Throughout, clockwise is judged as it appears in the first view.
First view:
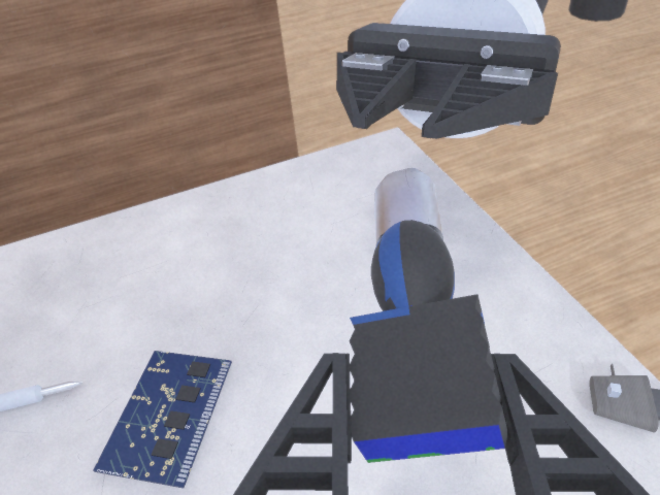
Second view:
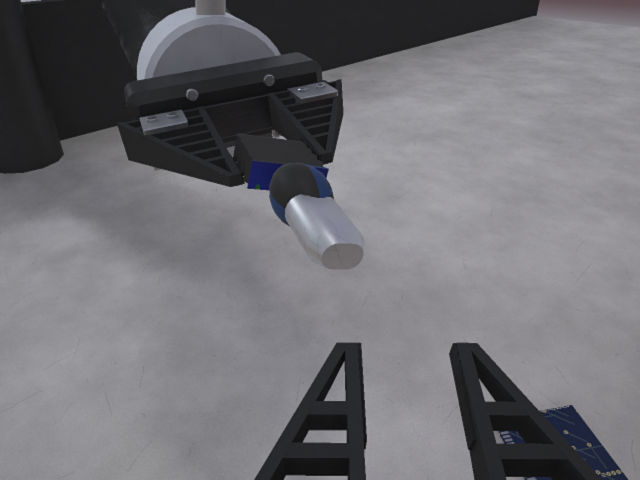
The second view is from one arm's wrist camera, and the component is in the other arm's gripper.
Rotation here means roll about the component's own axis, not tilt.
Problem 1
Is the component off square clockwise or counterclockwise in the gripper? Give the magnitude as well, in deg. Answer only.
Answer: 19° counterclockwise
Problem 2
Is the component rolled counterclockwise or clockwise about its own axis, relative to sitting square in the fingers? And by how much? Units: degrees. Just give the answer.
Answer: 19° counterclockwise
